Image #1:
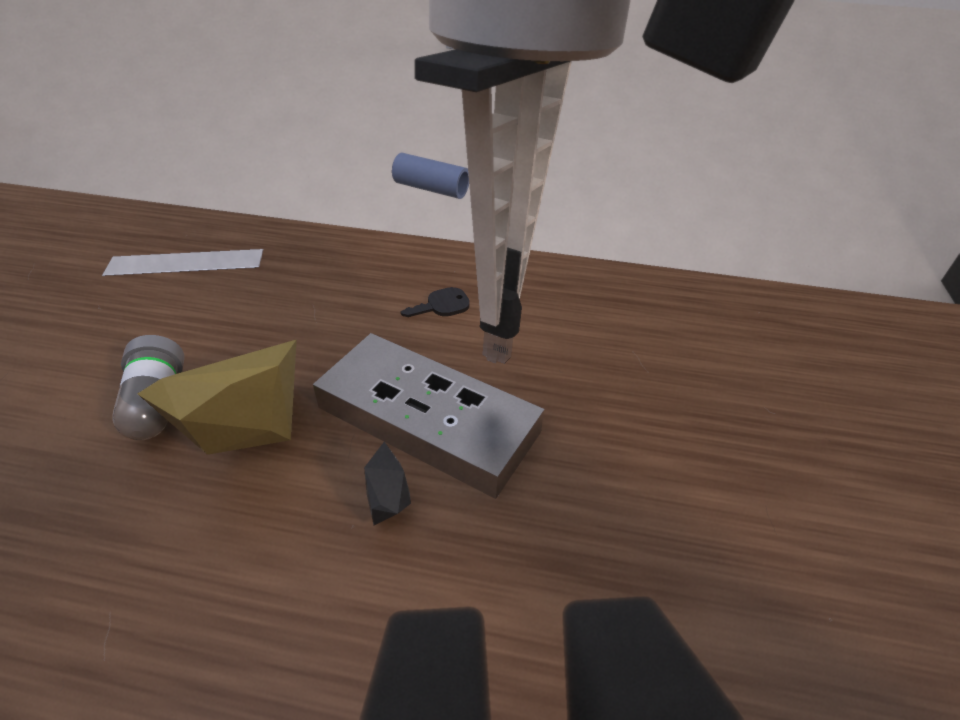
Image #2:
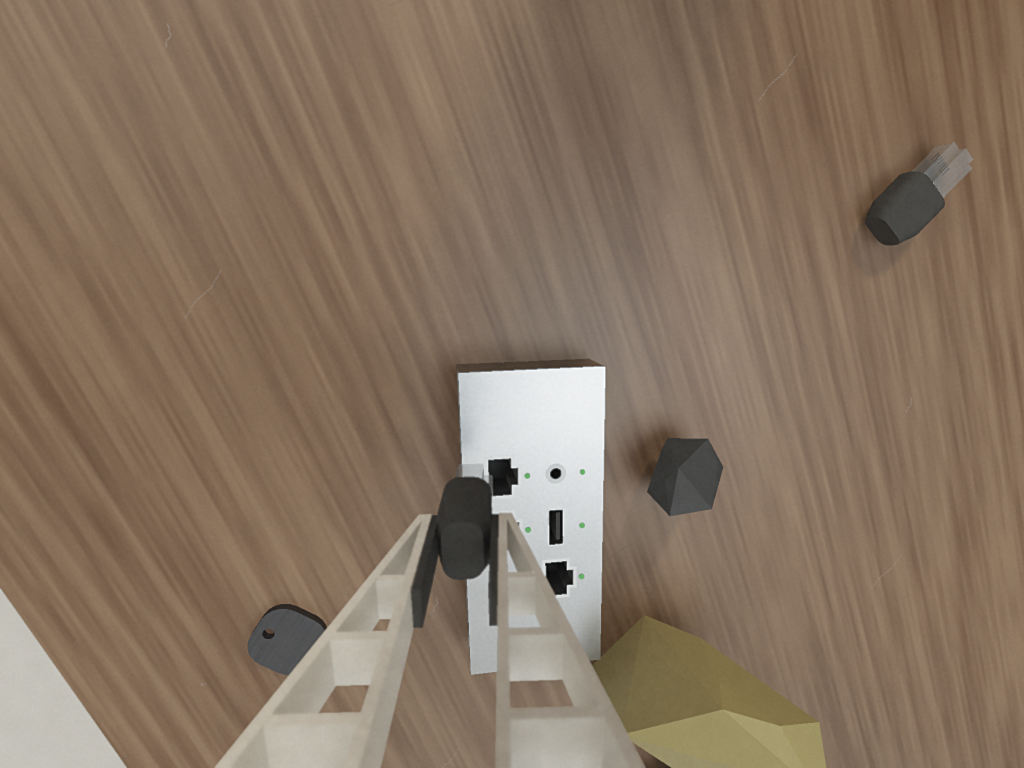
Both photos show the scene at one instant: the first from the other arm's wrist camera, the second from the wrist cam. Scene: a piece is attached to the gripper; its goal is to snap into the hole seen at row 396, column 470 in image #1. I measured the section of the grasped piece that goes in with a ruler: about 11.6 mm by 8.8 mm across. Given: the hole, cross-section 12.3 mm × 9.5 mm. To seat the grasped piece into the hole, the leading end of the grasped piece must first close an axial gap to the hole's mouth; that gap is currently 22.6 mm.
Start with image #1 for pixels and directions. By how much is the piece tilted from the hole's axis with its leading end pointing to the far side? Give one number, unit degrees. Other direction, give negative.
-7
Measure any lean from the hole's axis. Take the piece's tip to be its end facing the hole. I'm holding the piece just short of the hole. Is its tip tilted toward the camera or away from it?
Toward the camera.
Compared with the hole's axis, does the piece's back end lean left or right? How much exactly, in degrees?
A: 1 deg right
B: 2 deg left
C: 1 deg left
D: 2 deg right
D
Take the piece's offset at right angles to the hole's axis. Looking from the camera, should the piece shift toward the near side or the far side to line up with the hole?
Near side
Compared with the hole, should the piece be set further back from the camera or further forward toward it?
Further forward
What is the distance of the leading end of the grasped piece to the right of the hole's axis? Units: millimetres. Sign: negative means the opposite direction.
11.6
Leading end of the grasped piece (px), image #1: (496, 356)
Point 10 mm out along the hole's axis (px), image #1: (470, 382)
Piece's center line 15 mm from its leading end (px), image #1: (499, 329)
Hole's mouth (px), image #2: (500, 477)
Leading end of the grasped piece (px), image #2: (471, 483)
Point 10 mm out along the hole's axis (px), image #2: (503, 489)
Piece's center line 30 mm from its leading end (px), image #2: (463, 542)
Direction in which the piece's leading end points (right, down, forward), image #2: [-0.01, -0.23, 0.97]
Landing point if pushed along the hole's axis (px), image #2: (467, 456)
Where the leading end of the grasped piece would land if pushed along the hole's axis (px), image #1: (494, 390)
